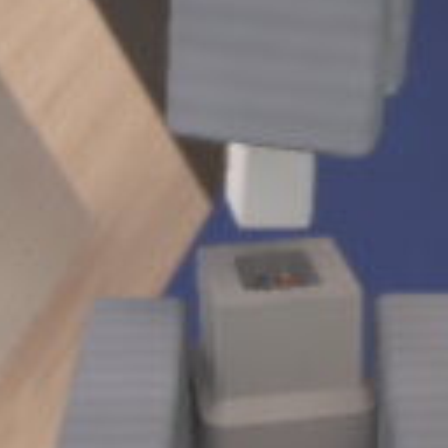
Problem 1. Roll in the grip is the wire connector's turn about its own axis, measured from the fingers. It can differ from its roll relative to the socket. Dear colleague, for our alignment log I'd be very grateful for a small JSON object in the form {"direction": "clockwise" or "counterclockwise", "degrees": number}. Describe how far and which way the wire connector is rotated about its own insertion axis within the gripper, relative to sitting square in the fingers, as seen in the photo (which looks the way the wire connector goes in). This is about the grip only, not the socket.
{"direction": "counterclockwise", "degrees": 20.8}
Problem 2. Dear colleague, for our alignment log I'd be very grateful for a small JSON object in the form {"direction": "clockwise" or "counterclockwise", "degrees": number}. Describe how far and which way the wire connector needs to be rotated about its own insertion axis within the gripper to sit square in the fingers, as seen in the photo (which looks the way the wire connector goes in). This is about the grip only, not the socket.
{"direction": "clockwise", "degrees": 20.8}
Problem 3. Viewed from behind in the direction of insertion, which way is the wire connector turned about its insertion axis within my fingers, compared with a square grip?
Anticlockwise
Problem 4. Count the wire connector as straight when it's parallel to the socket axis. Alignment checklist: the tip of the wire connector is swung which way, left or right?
left
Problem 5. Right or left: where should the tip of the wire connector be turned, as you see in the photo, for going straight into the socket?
right
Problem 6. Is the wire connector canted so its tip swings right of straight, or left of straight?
Left
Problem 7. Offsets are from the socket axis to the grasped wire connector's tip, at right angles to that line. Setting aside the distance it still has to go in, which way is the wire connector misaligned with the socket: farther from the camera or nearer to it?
Farther
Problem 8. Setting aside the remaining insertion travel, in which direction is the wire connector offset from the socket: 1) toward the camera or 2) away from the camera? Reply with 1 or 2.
2
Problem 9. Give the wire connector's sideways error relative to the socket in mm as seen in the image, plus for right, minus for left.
-0.6 mm
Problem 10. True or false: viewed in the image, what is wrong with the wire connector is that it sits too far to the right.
False
